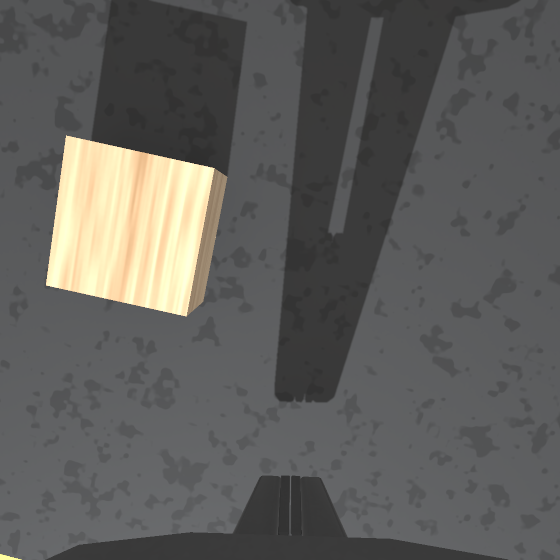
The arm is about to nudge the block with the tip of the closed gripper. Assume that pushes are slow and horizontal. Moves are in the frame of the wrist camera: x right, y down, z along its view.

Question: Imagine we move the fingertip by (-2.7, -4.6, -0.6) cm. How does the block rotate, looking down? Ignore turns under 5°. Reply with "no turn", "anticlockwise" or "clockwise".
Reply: no turn

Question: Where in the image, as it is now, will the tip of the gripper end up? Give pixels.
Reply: (149, 255)

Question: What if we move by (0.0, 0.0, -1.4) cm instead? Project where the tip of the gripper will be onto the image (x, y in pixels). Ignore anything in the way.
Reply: (292, 527)
